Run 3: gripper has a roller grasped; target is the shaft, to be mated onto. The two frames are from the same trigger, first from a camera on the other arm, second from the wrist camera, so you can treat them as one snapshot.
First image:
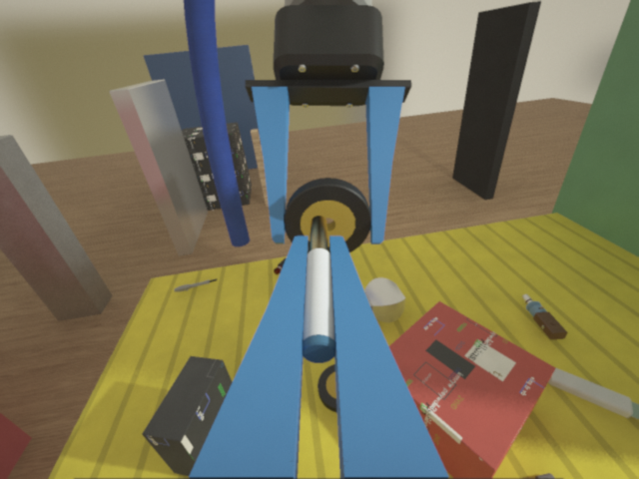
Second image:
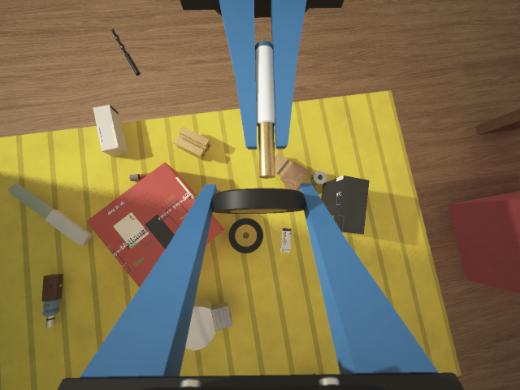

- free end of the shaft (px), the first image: (318, 222)
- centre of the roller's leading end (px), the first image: (327, 224)
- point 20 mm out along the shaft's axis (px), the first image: (318, 206)
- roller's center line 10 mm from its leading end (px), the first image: (327, 216)
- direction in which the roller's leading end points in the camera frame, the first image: [0.00, 0.55, -0.83]
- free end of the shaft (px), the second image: (267, 176)
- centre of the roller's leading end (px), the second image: (258, 195)
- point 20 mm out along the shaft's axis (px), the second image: (268, 210)
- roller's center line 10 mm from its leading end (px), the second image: (258, 211)
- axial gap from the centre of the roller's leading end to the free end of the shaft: 9.7 mm
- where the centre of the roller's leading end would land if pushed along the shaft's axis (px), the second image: (257, 179)
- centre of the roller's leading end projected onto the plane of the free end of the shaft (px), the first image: (328, 233)
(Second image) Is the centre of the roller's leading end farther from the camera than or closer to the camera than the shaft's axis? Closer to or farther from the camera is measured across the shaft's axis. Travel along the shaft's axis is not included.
farther
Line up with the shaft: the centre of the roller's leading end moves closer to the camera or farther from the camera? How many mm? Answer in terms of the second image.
closer, 7.8 mm
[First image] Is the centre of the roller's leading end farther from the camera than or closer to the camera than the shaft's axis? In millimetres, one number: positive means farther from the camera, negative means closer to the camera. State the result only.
8.1
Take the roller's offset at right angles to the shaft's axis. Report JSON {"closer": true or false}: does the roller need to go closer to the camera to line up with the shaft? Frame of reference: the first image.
{"closer": true}
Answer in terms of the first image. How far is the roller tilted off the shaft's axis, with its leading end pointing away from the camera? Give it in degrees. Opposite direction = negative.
0
